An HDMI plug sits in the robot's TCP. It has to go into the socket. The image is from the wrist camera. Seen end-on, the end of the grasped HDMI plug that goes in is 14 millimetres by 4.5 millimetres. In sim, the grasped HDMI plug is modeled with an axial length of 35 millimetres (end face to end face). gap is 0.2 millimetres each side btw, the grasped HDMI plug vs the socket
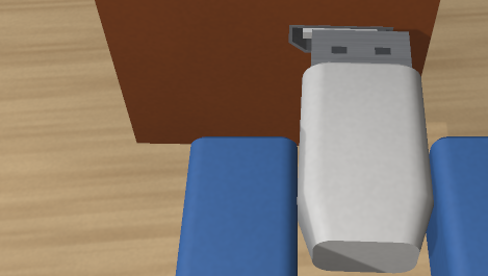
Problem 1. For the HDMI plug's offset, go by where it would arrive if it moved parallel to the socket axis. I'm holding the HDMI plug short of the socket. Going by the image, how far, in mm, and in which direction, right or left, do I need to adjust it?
3 mm, left

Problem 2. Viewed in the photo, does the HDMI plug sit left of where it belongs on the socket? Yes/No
No

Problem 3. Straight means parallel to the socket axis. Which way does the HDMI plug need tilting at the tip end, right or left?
Left

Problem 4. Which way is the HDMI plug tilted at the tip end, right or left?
Right

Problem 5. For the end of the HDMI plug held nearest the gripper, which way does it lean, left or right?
left

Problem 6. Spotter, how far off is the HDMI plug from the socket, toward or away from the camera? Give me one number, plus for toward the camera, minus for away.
+1 mm
